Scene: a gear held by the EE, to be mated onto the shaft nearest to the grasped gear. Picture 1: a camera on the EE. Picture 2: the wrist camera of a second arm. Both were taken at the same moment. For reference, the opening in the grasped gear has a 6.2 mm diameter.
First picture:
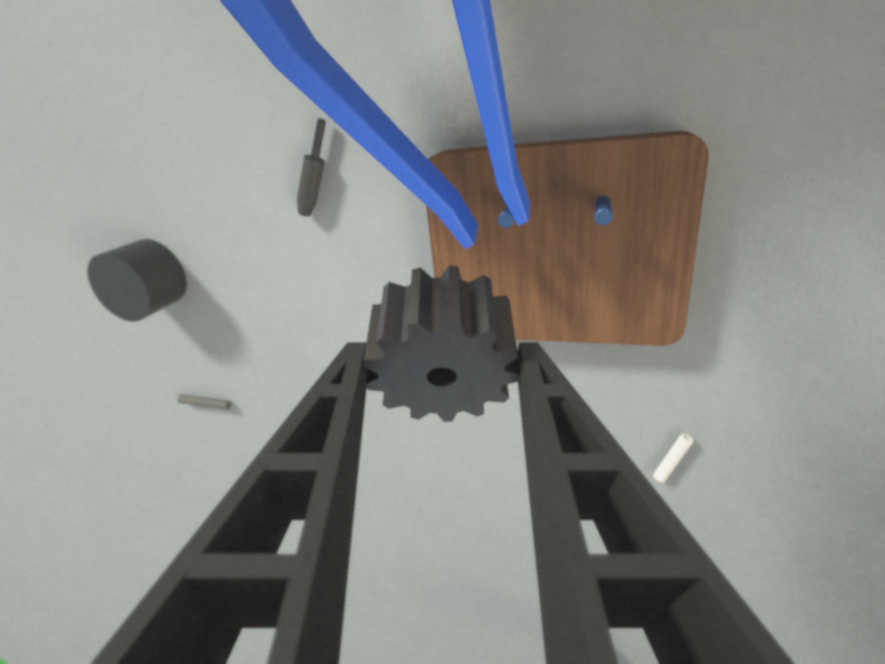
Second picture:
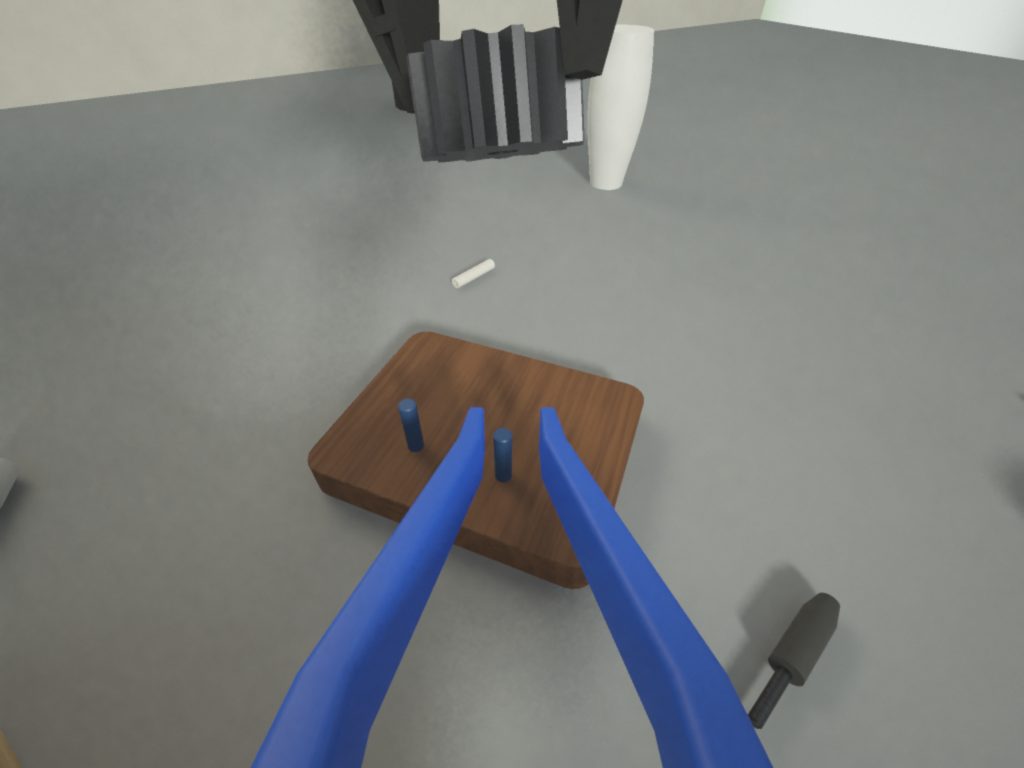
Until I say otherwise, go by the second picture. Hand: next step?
Tilt the gear's tail end 5 degrees right and 23 degrees closer to the camera, pivoting on its leading end. Move the gear 0.7 mm left and 1.3 mm closer to the camera. Then push it straight on.
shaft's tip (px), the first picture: (505, 220)
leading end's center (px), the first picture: (441, 321)
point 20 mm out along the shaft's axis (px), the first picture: (495, 235)
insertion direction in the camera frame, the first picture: [0.28, -0.45, 0.85]
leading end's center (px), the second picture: (502, 152)
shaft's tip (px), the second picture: (502, 434)
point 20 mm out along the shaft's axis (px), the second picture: (502, 388)
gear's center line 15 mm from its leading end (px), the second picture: (494, 61)
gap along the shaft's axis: 83.0 mm
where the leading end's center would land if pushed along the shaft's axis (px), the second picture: (505, 430)
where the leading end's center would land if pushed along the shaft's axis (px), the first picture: (505, 224)
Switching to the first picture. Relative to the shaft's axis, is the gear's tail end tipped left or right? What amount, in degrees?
right, 16 degrees
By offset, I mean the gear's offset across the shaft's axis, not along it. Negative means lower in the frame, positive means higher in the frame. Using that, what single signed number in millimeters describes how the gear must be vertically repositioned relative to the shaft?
+1.5 mm
